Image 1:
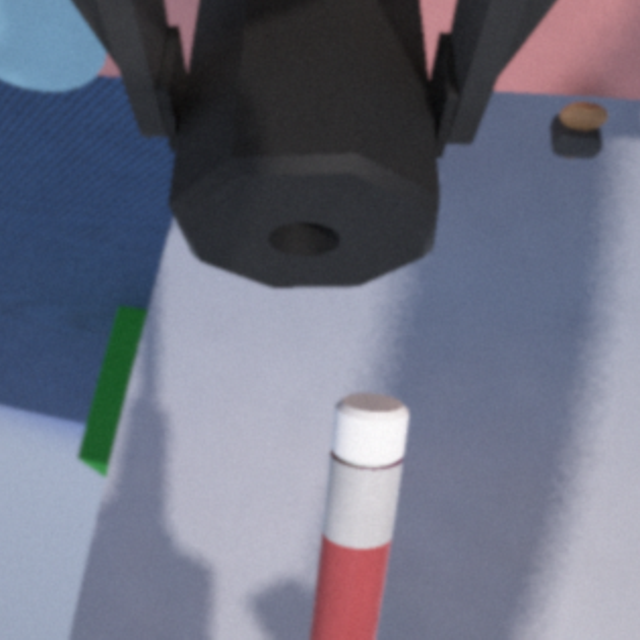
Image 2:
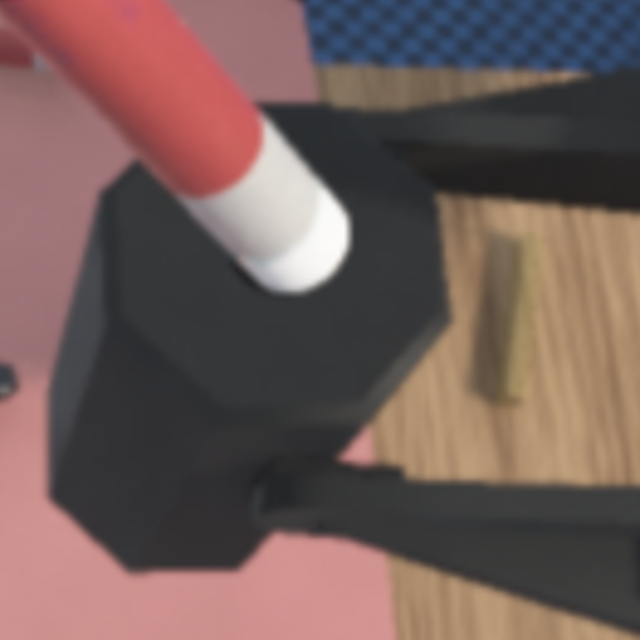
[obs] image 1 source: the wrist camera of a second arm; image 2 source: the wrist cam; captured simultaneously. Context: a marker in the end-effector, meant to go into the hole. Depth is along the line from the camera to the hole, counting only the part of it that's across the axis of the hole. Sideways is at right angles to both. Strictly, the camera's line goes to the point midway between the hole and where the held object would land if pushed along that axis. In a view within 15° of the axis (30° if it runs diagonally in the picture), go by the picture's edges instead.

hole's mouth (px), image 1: (304, 240)
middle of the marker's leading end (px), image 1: (372, 402)
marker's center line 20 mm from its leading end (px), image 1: (358, 518)
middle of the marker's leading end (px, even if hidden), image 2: (300, 245)
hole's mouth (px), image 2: (277, 248)
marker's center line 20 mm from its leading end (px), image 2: (220, 157)
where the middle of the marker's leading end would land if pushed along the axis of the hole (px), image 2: (253, 333)
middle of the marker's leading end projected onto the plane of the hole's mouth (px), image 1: (370, 248)
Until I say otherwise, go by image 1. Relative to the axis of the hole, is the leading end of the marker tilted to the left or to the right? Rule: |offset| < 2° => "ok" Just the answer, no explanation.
right
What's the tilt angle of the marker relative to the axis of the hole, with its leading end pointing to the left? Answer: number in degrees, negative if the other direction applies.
-5
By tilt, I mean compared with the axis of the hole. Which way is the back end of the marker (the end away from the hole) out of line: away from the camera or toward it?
Away from the camera
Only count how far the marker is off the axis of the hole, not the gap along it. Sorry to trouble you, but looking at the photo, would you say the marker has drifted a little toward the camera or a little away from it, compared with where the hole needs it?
away
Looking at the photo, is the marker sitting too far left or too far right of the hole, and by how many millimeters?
Too far right, 10.8 mm
